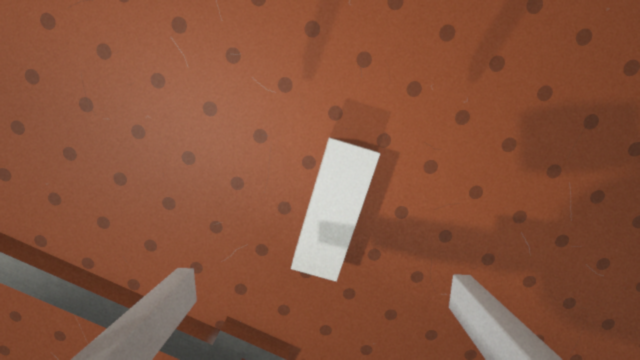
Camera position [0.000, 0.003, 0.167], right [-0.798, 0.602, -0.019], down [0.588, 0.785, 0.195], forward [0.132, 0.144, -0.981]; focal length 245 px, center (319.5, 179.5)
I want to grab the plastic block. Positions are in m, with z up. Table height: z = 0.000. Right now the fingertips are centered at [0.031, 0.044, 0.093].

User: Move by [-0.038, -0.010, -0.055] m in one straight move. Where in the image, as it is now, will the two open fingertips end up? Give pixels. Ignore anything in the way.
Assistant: [288, 170] and [451, 172]

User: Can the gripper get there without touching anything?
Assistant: Yes
